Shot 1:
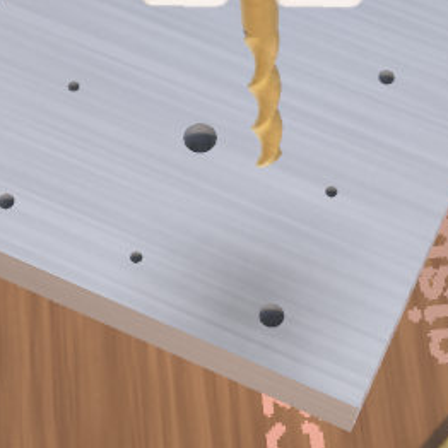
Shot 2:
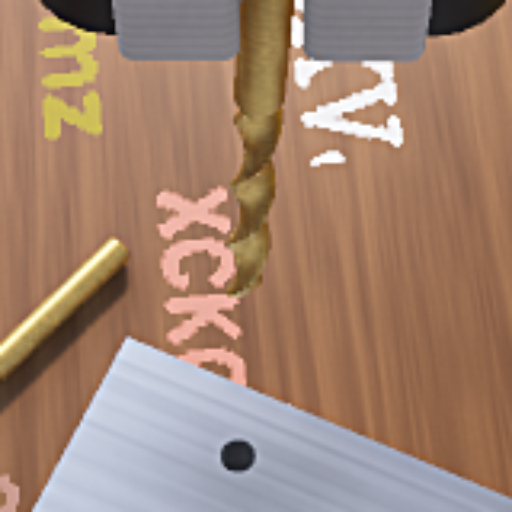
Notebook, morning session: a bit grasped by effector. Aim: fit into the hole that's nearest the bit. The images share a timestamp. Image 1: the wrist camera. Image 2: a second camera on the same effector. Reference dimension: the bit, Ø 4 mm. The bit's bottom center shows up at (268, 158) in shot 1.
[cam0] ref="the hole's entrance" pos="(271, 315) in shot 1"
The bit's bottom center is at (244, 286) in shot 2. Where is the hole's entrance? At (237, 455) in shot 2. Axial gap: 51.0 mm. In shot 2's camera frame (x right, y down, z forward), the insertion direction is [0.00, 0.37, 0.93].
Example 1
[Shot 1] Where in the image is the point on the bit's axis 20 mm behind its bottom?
(263, 78)

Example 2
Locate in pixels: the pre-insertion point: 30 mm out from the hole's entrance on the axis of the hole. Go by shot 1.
(275, 244)

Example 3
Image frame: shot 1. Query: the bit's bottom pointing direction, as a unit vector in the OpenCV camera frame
[0.05, 0.37, 0.93]

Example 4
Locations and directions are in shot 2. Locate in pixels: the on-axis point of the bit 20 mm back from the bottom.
(253, 174)

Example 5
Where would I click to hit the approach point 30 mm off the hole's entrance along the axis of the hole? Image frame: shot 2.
(233, 351)

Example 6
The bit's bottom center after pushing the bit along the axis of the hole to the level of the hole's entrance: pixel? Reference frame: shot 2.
(248, 479)

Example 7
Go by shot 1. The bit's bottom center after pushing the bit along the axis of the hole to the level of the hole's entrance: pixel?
(263, 298)

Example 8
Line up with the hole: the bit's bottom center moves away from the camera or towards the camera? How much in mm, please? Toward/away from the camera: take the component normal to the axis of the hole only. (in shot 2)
3.2 mm away

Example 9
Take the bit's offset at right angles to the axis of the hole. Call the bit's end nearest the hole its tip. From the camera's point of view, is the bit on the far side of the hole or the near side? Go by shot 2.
The near side

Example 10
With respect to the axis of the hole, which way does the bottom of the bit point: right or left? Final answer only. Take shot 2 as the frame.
Left

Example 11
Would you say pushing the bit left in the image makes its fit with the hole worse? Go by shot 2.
No

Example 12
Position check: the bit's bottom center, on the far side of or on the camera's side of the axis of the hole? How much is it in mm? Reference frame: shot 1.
3.1 mm to the far side

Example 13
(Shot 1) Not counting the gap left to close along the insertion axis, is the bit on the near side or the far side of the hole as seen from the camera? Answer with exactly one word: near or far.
far
